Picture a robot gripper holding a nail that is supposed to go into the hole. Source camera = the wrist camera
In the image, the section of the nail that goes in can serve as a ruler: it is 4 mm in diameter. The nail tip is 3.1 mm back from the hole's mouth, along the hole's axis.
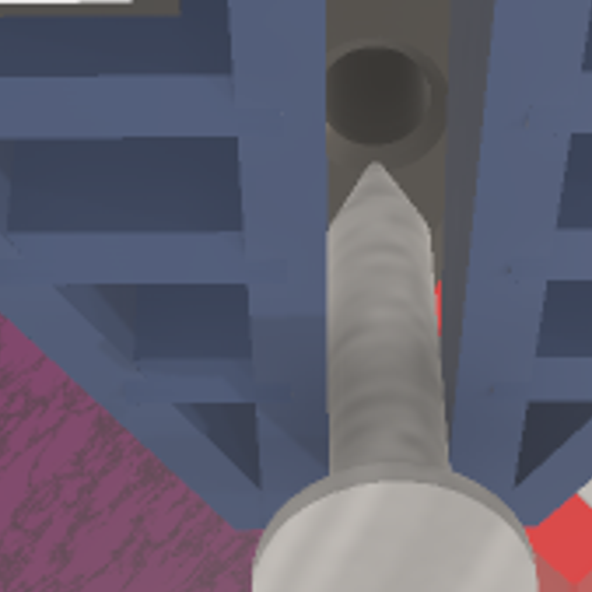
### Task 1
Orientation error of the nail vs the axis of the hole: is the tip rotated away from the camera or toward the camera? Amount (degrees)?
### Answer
Away, 0.9°
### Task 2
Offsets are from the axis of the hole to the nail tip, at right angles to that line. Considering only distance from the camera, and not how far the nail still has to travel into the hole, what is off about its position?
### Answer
It is too far from the camera
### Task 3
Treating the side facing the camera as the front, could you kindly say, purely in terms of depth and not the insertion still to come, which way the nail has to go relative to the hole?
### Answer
Toward the front
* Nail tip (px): [375, 168]
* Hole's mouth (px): [374, 106]
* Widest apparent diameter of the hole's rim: 112 px
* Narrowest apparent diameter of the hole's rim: 98 px
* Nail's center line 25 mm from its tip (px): [392, 538]
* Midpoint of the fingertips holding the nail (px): [384, 477]
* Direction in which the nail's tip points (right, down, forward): [0.00, -0.48, 0.88]
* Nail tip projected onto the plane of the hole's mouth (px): [374, 133]
